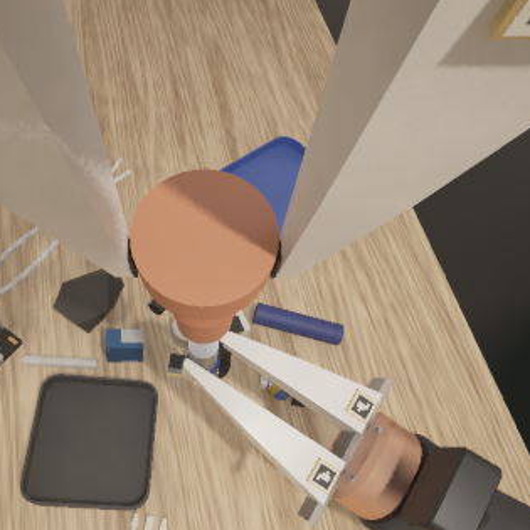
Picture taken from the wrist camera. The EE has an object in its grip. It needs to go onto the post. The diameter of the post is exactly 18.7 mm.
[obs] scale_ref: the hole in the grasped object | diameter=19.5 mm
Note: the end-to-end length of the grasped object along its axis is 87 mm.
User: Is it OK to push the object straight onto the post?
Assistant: Yes. It's lined up and straight, so slide it straight on.
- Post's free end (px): (203, 343)
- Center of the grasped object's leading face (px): (203, 316)
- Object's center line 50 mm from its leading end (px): (204, 279)
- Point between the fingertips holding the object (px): (204, 268)
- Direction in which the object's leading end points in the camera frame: [-0.01, 0.24, 0.97]
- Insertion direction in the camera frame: [-0.01, 0.24, 0.97]
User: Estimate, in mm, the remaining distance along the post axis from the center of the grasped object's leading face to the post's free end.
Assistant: Unclear from nearly end-on: about 53 to 81 mm. A look from the side would help.
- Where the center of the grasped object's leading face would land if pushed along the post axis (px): (203, 343)
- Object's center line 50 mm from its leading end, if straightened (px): (204, 279)
